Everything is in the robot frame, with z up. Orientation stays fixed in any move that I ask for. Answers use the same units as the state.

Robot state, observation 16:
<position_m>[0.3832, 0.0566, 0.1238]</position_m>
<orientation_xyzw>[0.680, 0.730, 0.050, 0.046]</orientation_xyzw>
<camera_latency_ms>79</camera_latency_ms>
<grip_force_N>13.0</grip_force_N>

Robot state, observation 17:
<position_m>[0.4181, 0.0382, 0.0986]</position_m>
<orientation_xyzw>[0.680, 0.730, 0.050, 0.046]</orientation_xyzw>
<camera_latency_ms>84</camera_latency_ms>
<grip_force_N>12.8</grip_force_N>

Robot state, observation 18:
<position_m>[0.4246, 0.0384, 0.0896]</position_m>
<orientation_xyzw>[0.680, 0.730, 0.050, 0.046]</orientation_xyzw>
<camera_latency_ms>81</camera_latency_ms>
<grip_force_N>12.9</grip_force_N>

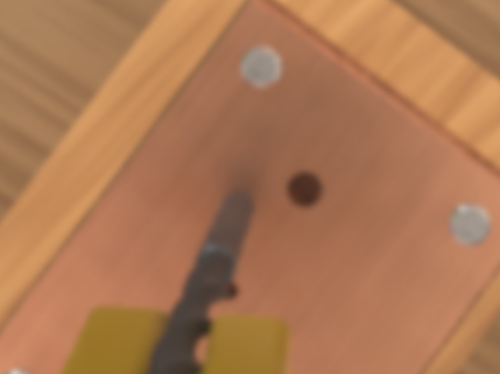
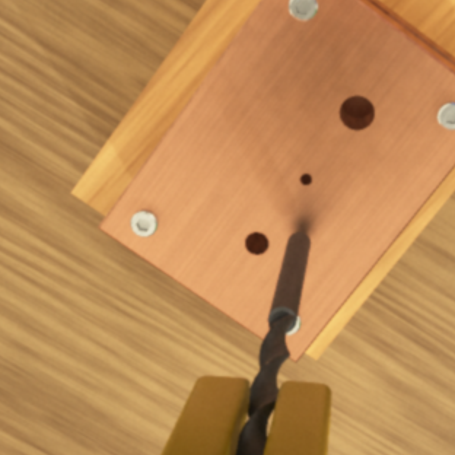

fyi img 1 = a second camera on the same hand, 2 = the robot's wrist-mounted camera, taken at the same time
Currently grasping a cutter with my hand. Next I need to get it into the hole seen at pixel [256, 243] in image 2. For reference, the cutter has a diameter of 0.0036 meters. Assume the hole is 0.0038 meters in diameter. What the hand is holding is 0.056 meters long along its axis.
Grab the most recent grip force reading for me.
12.9 N

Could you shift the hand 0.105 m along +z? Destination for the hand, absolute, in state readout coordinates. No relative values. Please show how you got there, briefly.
Now at [0.4246, 0.0384, 0.0896]
Move by [0.0000, 0.0000, 0.1050]
x: 0.4246 + 0.0000 = 0.4246
y: 0.0384 + 0.0000 = 0.0384
z: 0.0896 + 0.1050 = 0.1946
Answer: [0.4246, 0.0384, 0.1946]

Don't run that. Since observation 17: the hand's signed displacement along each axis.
[0.0065, 0.0002, -0.0090]

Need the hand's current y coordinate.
0.0384
